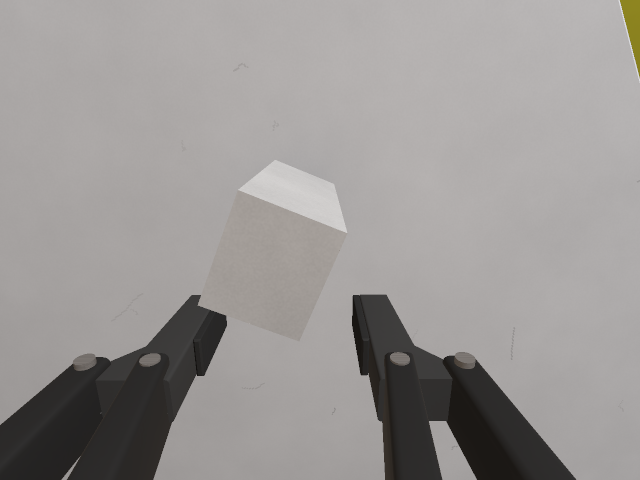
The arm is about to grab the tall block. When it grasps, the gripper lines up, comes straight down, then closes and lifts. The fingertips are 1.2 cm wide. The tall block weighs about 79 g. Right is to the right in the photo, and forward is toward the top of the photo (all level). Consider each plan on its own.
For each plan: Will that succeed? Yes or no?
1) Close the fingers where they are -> No
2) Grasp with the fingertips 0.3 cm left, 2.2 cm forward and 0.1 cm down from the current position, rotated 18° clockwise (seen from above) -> Yes
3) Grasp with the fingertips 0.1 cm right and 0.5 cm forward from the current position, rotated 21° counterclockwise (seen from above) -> No
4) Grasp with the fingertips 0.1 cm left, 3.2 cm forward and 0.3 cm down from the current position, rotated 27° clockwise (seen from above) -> Yes
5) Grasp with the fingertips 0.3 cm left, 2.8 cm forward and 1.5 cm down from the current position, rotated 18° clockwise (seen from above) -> Yes
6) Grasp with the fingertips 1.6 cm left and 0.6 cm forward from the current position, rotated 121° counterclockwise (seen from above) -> No
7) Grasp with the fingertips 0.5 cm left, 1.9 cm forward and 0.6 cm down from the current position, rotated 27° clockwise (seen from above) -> Yes
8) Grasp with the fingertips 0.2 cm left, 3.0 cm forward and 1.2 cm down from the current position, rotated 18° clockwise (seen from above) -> Yes
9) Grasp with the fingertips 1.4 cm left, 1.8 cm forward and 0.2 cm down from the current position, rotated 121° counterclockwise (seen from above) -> No
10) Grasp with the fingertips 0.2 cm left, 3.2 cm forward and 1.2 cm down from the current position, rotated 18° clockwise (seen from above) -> Yes
